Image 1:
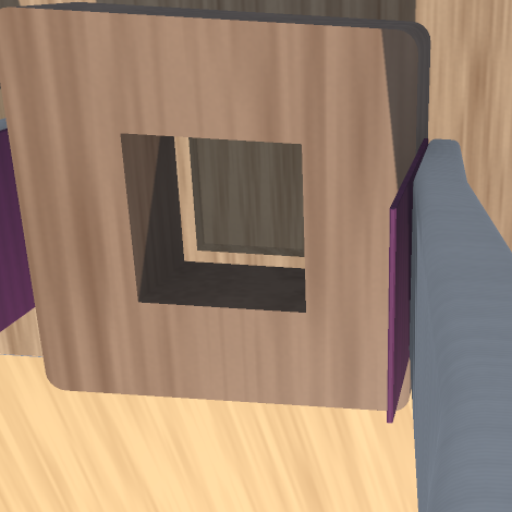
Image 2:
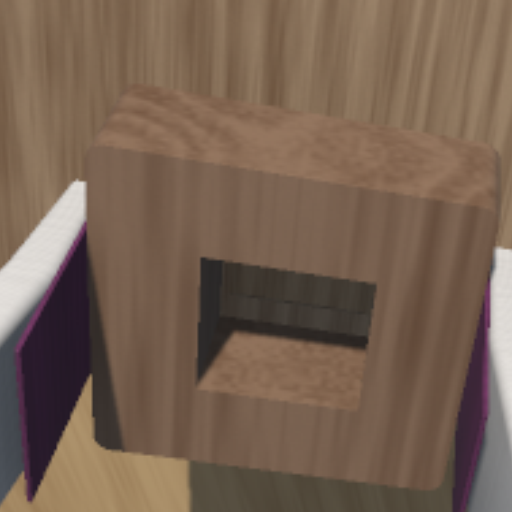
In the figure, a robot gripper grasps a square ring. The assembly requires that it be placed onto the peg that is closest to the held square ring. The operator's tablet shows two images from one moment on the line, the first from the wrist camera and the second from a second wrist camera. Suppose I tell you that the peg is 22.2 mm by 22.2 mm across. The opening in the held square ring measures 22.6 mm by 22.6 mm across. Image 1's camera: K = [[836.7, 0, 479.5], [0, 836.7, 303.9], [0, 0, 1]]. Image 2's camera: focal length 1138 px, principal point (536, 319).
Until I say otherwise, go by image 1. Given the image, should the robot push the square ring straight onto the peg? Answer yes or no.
Yes. It's lined up and straight, so guide it straight on.

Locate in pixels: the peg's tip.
(260, 189)

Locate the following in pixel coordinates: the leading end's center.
(254, 193)

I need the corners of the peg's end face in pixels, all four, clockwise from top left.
(196, 125), (319, 132), (321, 250), (204, 243)

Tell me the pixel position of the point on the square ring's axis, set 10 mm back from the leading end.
(233, 211)

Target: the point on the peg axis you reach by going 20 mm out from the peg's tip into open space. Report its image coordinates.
(217, 227)

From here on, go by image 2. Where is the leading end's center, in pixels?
(301, 266)

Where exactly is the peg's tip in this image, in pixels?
(303, 254)

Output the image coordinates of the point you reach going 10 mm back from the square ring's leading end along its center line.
(291, 306)

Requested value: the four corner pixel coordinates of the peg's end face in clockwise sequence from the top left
(245, 192), (372, 212), (358, 311), (239, 293)

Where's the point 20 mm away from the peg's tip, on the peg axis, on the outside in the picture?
(283, 336)

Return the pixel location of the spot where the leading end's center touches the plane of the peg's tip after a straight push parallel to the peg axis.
(303, 255)

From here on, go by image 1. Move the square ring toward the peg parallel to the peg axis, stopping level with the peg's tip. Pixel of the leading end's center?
(260, 188)
